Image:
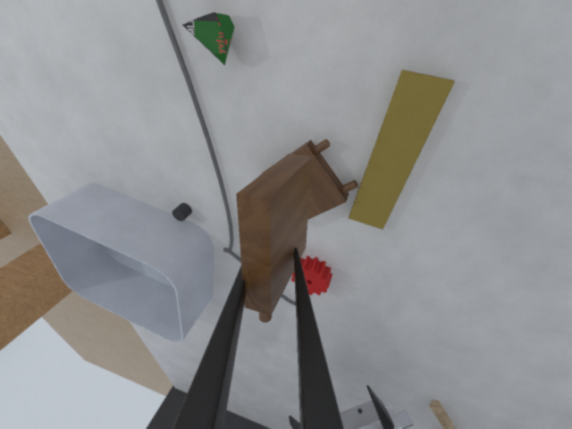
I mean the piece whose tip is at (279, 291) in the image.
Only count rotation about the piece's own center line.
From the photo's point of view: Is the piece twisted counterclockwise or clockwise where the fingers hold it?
Clockwise
